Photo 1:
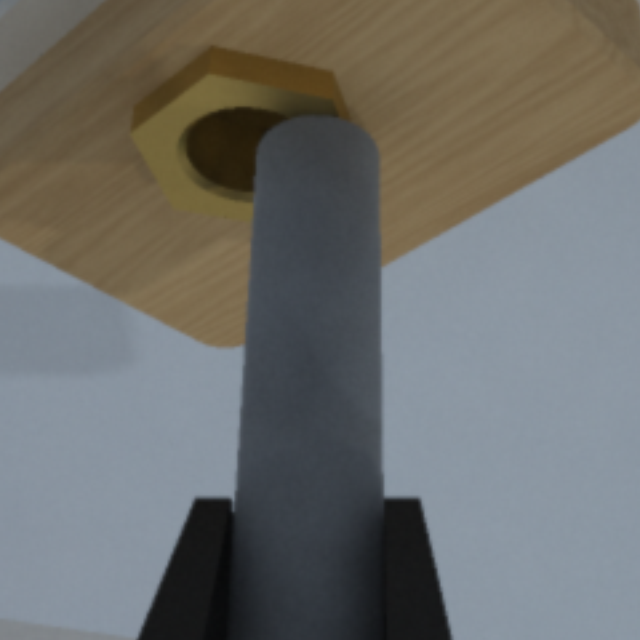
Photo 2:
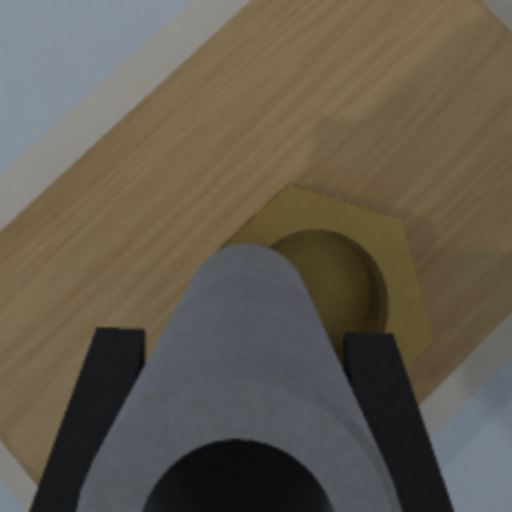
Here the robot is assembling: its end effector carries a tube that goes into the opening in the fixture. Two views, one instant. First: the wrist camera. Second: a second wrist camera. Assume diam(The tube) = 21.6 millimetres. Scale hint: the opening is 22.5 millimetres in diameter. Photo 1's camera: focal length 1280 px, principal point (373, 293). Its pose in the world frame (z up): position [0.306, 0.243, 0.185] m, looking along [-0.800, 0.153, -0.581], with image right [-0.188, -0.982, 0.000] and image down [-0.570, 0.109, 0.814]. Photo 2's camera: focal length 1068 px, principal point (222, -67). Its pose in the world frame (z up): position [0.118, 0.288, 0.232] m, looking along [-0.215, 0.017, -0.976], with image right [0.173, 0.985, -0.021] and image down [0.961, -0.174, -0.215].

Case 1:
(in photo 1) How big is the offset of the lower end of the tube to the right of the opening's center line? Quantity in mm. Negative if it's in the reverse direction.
12
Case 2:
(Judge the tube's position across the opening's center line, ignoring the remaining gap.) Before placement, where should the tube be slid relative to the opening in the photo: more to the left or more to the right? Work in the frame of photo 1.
It should be slid more to the left.
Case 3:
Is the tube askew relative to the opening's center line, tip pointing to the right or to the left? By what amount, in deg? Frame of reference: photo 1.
0°
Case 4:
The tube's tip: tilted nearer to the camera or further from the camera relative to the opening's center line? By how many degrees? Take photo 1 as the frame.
0°
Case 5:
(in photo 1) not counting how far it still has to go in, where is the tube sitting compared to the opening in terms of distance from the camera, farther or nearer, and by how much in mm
nearer, 2 mm
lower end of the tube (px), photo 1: (318, 157)
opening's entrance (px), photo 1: (248, 156)
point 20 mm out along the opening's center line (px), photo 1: (241, 246)
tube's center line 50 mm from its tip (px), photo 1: (311, 404)
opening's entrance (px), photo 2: (317, 303)
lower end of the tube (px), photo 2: (246, 307)
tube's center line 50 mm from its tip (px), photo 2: (245, 356)
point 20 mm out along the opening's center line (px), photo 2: (325, 318)
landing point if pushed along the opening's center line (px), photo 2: (246, 306)
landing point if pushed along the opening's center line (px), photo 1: (318, 153)
